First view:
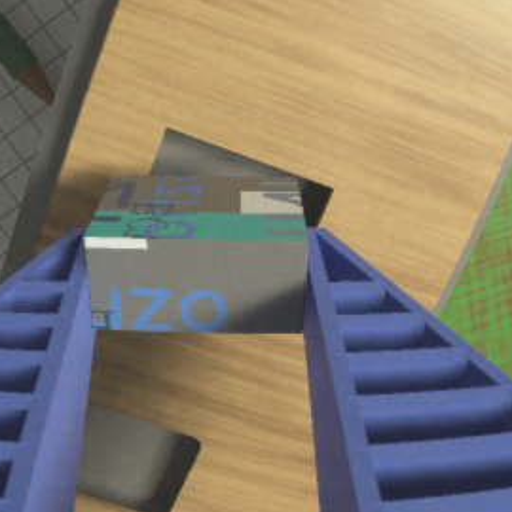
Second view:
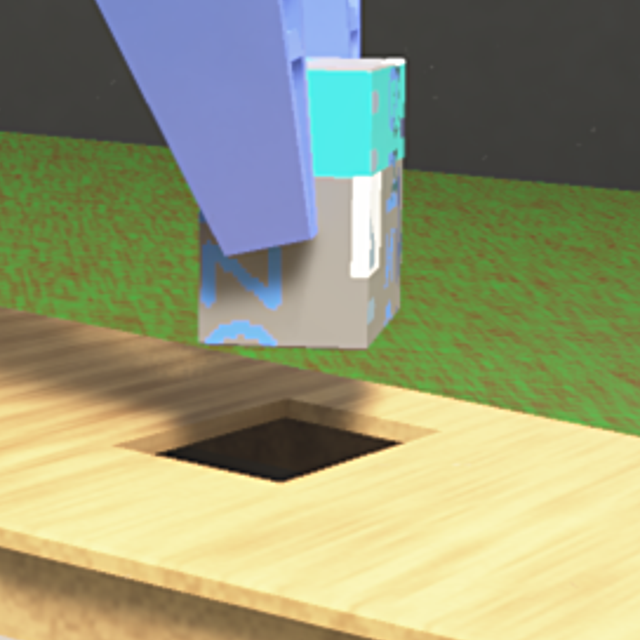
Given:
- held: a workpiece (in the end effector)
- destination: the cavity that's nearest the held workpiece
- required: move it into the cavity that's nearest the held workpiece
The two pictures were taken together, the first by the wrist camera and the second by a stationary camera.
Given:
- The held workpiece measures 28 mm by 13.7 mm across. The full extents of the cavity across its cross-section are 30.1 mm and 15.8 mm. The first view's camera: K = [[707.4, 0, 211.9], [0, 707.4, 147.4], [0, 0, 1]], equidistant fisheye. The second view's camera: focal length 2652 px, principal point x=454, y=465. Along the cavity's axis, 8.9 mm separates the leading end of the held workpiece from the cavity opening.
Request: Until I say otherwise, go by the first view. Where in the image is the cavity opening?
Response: x=234, y=201

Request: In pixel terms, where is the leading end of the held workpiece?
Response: x=204, y=216

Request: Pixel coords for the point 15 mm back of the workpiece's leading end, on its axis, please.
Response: x=199, y=261

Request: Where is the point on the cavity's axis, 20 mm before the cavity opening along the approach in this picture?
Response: x=238, y=243

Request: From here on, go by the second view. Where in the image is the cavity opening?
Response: x=284, y=438

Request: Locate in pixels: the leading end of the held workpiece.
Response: x=304, y=326

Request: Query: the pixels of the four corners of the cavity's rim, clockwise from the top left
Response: x=110, y=445, x=287, y=398, x=442, y=431, x=281, y=484

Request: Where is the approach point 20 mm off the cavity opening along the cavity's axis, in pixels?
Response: x=308, y=205

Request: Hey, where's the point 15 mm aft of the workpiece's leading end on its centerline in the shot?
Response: x=307, y=151

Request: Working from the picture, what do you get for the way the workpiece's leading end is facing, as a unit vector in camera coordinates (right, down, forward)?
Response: [-0.03, 0.98, 0.18]

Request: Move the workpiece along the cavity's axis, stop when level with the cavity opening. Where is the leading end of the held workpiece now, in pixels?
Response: x=294, y=427

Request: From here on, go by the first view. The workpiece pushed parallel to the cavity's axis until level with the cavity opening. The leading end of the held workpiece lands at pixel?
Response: x=205, y=200

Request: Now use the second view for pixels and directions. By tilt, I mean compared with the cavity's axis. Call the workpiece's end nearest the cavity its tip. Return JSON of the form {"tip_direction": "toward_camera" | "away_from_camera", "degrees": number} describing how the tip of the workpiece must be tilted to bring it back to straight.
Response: {"tip_direction": "away_from_camera", "degrees": 3}

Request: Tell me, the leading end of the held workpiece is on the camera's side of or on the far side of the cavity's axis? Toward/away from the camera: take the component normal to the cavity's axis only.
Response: Far side

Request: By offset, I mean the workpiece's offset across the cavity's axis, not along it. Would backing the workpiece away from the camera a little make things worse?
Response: Yes

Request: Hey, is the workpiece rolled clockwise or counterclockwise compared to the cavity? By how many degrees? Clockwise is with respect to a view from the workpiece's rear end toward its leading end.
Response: 21° counterclockwise

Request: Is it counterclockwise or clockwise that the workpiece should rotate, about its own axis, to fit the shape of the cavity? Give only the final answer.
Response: Clockwise

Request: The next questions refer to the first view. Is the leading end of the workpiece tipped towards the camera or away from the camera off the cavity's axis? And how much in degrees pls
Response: 5° towards
